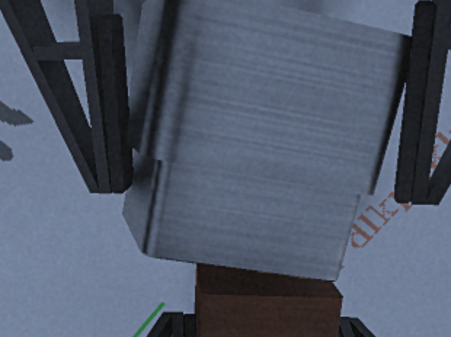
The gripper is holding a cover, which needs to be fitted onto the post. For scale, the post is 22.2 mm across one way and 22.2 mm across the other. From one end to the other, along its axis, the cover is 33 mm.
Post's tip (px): (263, 275)
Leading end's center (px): (220, 245)
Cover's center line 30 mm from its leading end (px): (262, 45)
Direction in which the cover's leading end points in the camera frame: [-0.18, 0.93, 0.32]
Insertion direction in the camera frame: [-0.03, 0.93, 0.35]
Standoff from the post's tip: 6.1 mm
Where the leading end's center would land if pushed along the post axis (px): (218, 281)

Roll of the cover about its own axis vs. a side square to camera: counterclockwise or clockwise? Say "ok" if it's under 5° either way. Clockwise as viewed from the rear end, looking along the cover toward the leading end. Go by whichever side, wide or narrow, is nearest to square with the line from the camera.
Counterclockwise

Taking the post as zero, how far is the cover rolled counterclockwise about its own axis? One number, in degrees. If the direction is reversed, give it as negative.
10.0

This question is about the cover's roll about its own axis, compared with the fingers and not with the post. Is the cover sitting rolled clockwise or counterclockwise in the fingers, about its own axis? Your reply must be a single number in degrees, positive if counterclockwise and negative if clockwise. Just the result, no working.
26.1

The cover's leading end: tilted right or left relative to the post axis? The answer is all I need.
Left

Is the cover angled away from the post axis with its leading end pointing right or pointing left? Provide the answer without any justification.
Left

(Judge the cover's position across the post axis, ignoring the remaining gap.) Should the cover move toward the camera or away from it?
away

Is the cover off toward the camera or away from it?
toward

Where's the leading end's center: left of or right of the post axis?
Left

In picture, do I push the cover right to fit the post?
Yes
